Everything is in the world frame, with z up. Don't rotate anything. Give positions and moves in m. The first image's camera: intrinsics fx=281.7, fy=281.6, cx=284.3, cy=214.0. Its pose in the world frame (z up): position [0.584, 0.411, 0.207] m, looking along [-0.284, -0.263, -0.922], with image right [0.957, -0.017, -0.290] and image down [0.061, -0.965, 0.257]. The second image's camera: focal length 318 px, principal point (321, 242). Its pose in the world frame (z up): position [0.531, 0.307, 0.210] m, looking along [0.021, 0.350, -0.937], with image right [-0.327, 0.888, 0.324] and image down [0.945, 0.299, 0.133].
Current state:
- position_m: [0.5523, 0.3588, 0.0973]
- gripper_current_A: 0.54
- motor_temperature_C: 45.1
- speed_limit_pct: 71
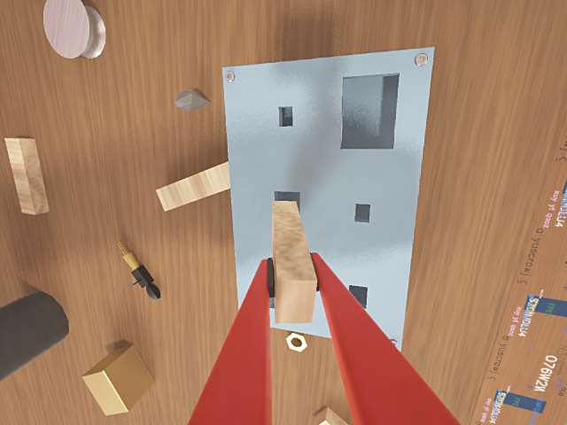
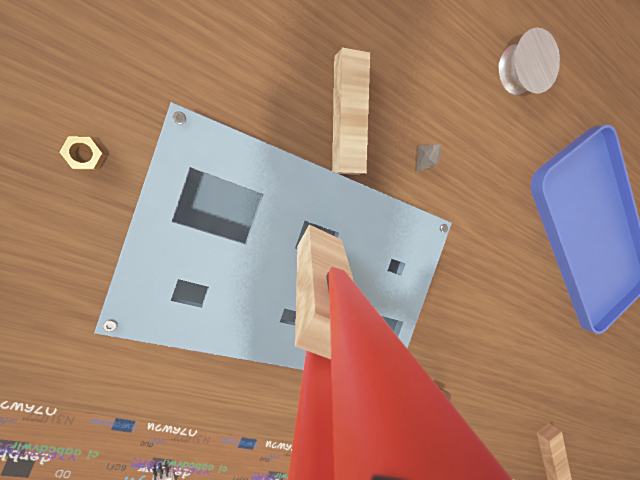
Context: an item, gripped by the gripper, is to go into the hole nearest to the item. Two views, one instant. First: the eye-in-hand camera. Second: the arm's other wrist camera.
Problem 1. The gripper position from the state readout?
[0.5523, 0.3588, 0.0973]
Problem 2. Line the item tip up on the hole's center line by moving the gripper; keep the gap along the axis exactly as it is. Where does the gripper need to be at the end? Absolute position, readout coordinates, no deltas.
[0.5516, 0.3608, 0.0973]
